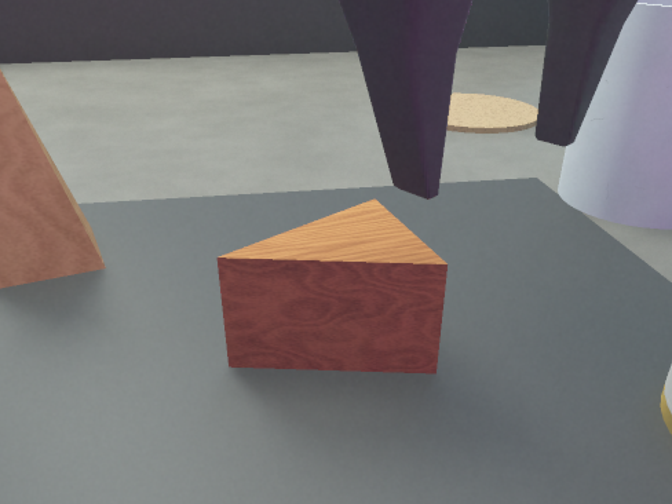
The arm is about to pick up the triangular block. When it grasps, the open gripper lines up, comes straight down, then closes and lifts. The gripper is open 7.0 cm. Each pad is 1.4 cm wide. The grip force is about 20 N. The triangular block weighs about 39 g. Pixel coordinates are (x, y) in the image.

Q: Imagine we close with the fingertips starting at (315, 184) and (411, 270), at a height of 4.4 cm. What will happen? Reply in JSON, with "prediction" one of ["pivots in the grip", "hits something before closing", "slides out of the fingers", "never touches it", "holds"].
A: {"prediction": "never touches it"}
